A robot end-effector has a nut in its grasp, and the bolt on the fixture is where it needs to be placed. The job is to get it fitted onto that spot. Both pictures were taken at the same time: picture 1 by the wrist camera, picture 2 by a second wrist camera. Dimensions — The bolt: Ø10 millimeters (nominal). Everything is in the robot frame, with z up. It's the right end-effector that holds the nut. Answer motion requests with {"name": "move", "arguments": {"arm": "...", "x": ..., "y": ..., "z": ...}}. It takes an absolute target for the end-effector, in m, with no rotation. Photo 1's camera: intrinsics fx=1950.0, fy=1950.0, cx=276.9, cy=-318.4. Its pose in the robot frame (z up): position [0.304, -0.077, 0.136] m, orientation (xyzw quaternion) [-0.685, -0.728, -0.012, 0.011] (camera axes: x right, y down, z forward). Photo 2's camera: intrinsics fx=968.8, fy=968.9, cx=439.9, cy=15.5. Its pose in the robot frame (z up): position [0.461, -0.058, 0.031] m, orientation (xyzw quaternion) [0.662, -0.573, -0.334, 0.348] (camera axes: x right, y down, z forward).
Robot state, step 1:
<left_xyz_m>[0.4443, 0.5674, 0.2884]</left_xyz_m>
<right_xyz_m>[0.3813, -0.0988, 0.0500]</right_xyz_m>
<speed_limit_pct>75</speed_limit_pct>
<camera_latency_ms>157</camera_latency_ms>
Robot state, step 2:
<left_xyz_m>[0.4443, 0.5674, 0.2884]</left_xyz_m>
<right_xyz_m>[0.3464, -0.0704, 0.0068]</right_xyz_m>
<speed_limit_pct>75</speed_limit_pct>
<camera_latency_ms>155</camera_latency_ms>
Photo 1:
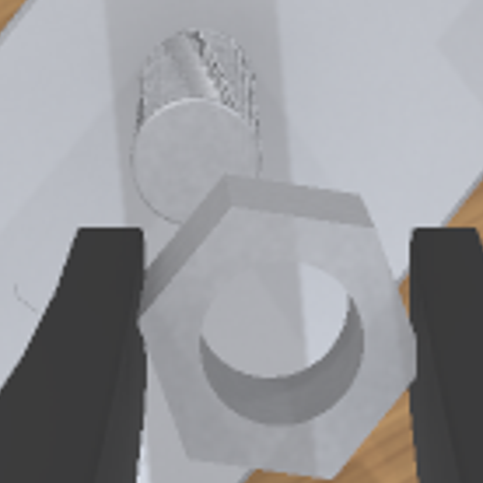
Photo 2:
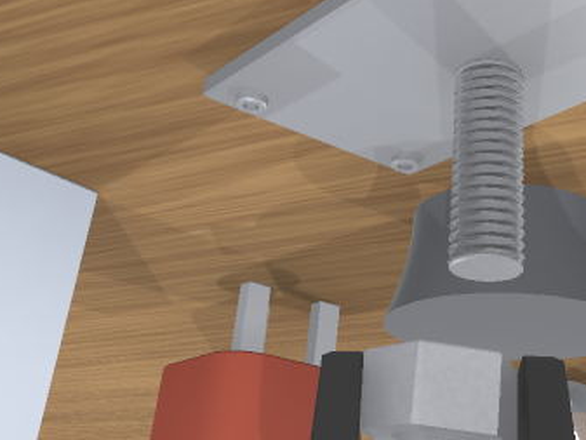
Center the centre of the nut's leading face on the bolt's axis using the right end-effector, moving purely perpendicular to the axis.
{"name": "move", "arguments": {"arm": "right", "x": 0.3406, "y": -0.0760, "z": 0.0068}}
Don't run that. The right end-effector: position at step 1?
[0.3813, -0.0988, 0.0500]
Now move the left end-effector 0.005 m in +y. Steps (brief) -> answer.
Now at [0.4443, 0.5674, 0.2884]
Move by [0.0000, 0.0050, 0.0000]
x: 0.4443 + 0.0000 = 0.4443
y: 0.5674 + 0.0050 = 0.5724
z: 0.2884 + 0.0000 = 0.2884
So: {"name": "move", "arguments": {"arm": "left", "x": 0.4443, "y": 0.5724, "z": 0.2884}}
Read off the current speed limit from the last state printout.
75%
